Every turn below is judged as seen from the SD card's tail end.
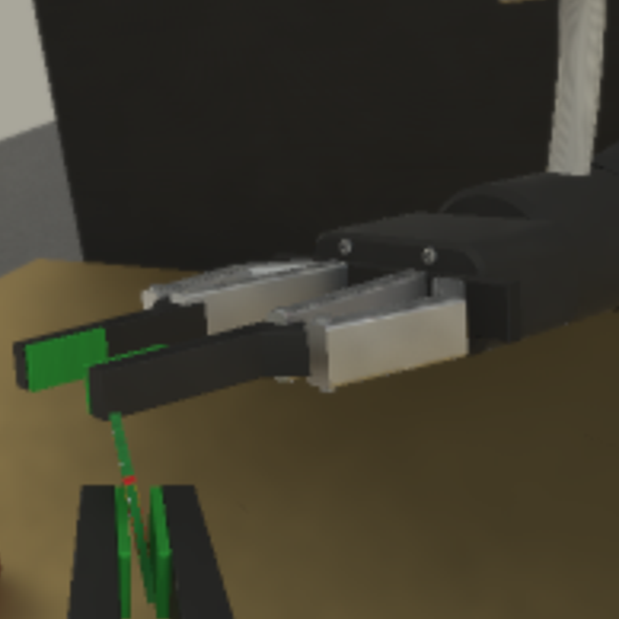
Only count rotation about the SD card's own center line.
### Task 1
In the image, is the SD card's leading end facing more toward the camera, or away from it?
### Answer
Away
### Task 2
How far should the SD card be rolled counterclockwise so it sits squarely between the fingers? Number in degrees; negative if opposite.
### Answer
-11
